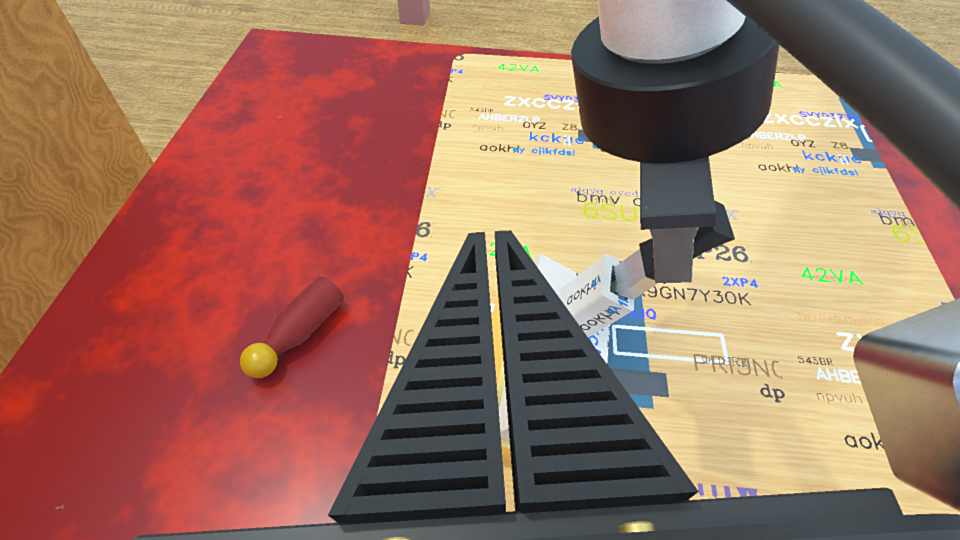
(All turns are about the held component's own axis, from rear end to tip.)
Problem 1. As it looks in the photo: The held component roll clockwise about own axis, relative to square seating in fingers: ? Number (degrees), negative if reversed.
-12
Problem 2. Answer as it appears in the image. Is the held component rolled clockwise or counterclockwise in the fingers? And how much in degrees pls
Counterclockwise, 12 deg
